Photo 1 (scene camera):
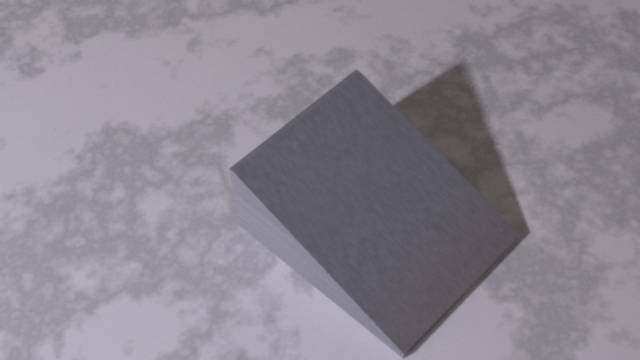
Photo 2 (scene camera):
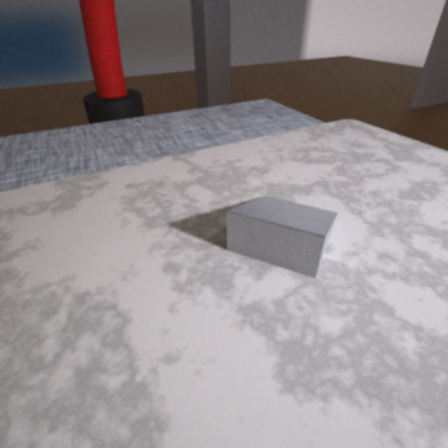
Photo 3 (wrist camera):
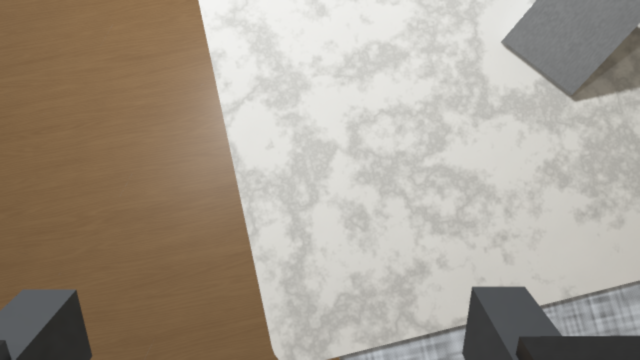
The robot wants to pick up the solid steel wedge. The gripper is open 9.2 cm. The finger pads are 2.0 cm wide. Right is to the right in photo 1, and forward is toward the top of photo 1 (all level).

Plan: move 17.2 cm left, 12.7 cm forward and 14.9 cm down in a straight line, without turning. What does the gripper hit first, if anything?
The solid steel wedge
